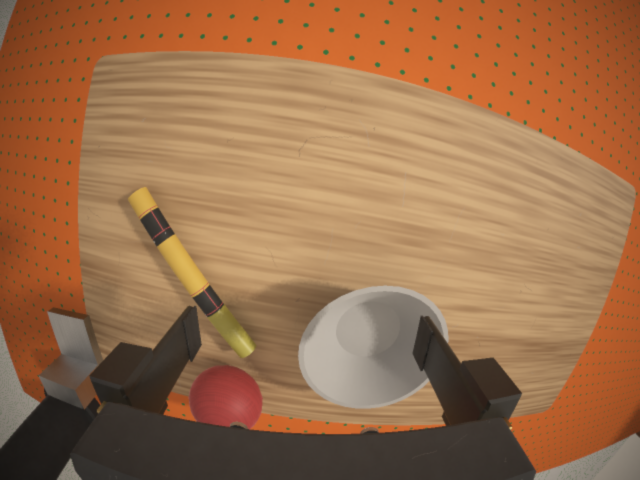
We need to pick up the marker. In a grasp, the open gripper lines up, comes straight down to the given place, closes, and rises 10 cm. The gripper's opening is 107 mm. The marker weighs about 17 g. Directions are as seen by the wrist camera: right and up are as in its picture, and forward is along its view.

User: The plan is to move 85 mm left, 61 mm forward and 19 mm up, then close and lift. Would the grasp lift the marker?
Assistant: Yes
